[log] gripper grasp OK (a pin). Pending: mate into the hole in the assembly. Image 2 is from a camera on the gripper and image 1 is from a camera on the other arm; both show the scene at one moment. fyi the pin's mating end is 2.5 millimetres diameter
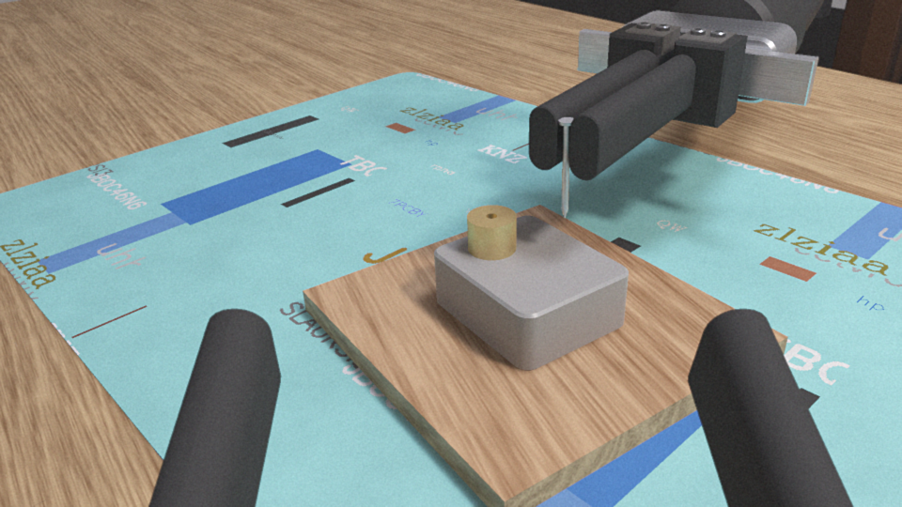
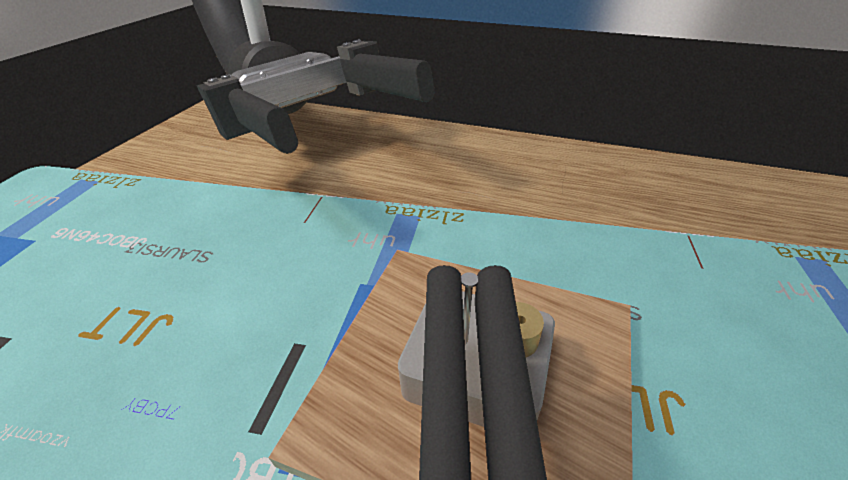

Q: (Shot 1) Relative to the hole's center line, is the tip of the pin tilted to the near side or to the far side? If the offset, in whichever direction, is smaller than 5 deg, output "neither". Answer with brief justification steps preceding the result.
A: If it were straight, the pin would be seen about 63° from end-on
It's seen about 63° from end-on
Its upper end leans 63 - 63 = 0°
Final answer: neither
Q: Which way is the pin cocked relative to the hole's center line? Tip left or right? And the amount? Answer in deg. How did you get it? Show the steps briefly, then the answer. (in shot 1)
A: Tip at [564, 218]
30 mm back along its center line: [566, 137]
If it were straight, that would be at [567, 137]
The difference has a component of 1.1 px left
At about 3.08 px/mm, that's 1.1 / 3.08 = 0.4 mm
Its upper end leans asin(0.4 / 30) = 1° that way, so its tip points right
Final answer: right, 1 deg
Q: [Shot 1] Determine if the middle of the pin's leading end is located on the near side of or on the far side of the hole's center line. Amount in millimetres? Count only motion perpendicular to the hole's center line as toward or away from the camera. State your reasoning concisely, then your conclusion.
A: Shot 1: tip at [564, 218], hole at [491, 216]
Shot 2: tip at [464, 346], hole at [520, 319]
Let g be the gap along the axis, d the offset away from shot 1's camera, and s the offset to the right in shot 1
s ≈ 25.6 mm
In shot 1 it looks -1.2 mm out along the axis: 0.89 g + 0.46 d - 0.02 s = -1.2
In shot 2 it looks -14.2 mm out along the axis: 0.62 g - 0.51 d - 0.59 s = -14.2
Solving: g = 0.1 mm, d = -1.7 mm
Final answer: near side, 1.7 mm
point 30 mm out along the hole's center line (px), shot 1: [490, 136]
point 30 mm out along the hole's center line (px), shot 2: [532, 265]
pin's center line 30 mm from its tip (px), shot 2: [468, 291]
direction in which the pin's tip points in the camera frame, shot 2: [-0.01, 0.76, 0.66]
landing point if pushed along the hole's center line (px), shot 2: [464, 346]
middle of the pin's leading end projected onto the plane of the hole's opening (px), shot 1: [564, 218]
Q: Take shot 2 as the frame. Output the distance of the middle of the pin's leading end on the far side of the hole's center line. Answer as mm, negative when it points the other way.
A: -16.5
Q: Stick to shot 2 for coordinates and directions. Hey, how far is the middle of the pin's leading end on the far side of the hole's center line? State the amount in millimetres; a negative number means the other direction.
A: -16.5
